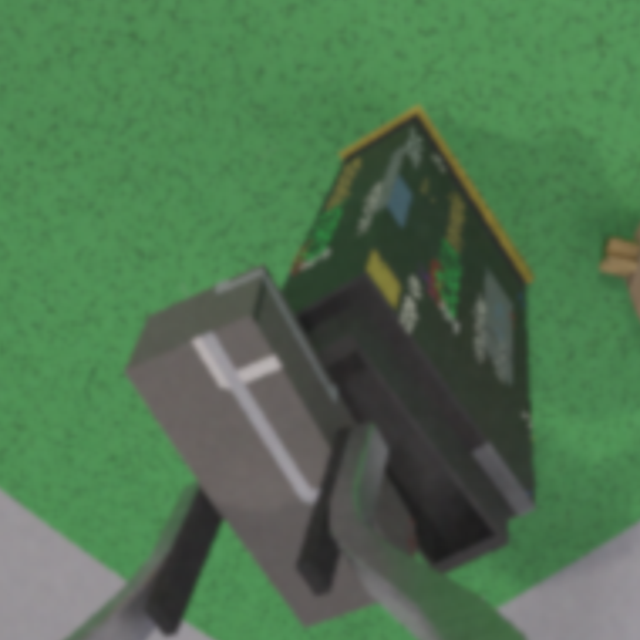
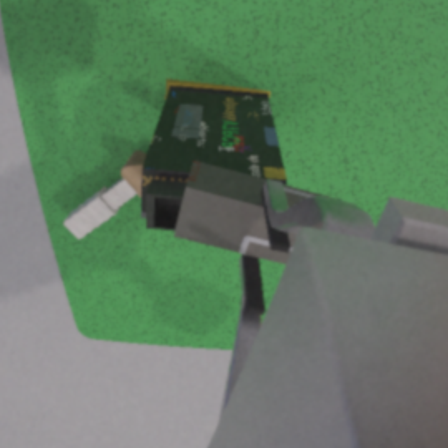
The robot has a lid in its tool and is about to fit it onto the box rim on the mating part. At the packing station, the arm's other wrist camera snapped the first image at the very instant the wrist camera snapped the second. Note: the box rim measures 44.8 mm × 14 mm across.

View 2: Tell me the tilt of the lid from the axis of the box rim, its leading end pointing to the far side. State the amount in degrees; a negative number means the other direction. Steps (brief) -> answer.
Leading end at (261, 203)
10 mm back along its center line: (260, 221)
If it were straight, that would be at (262, 220)
The difference has a component of 1.6 px to the far side
At about 2.68 px/mm, that's 1.6 / 2.68 = 0.6 mm
Its back end leans asin(0.6 / 10) = 3° that way, so its leading end points to the near side
Final answer: -3
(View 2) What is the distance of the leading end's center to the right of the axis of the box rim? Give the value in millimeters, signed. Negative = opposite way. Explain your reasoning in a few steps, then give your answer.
Leading end at (261, 203), box rim at (211, 217)
Gap along the axis ≈ 3.0 mm
Pushed straight on, it lands at (260, 198)
Its miss has a component of 49.8 px right
Scale that way ≈ 2.96 px/mm
Offset = 49.8 / 2.96 = 16.8 mm
Final answer: 16.8
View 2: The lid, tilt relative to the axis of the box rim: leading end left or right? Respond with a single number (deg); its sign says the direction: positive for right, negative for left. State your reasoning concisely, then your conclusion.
Leading end at (261, 203)
10 mm back along its center line: (260, 221)
If it were straight, that would be at (262, 220)
The difference has a component of 2.6 px left
At about 3.19 px/mm, that's 2.6 / 3.19 = 0.8 mm
Its back end leans asin(0.8 / 10) = 5° that way, so its leading end points right
Final answer: 5
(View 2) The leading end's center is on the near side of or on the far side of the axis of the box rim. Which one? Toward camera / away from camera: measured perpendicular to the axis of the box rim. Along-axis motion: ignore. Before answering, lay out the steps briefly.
View 2: leading end at (261, 203), box rim at (211, 217)
View 1: leading end at (287, 425), box rim at (396, 465)
Let g be the gap along the axis, d the offset away from view 2's camera, and s the offset to the right in view 2
s ≈ 16.8 mm
In view 2 it looks -5.4 mm out along the axis: 0.54 g + 0.84 d - 0.08 s = -5.4
In view 1 it looks -3.2 mm out along the axis: 0.57 g - 0.62 d - 0.55 s = -3.2
Solving: g = 3.1 mm, d = -6.9 mm
Final answer: near side
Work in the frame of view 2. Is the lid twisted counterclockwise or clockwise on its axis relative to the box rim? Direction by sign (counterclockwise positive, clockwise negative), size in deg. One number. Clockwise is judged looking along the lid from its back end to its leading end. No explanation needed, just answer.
-9
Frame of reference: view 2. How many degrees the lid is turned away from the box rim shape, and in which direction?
9° clockwise
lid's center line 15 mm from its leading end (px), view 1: (279, 485)
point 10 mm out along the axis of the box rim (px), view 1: (390, 503)
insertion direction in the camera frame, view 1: [-0.03, -0.48, 0.88]
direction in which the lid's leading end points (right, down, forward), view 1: [-0.13, -0.50, 0.85]
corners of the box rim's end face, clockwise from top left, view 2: (146, 194), (279, 205), (273, 239), (145, 228)
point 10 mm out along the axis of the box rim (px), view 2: (210, 233)
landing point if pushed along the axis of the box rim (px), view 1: (291, 414)
